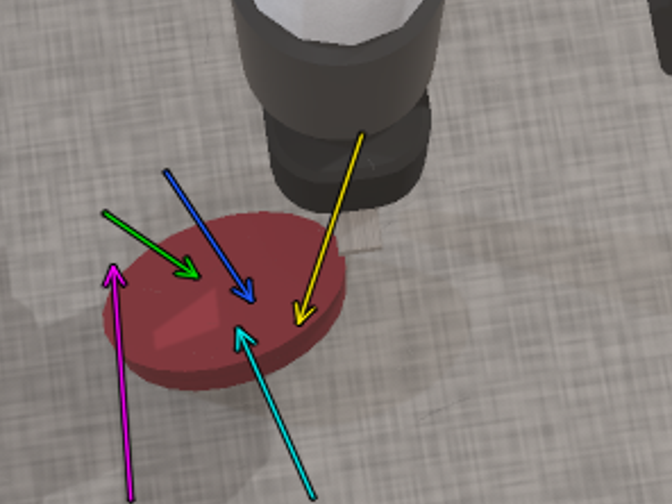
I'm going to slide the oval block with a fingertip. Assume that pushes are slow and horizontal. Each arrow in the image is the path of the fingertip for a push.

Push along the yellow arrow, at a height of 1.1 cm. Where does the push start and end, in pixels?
From (362, 134) to (298, 323)

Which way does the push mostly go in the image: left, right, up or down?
down

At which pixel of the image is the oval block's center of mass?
(228, 303)

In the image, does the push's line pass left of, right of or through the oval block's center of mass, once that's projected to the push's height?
Right of it

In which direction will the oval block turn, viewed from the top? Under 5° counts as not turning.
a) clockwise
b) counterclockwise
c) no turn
a
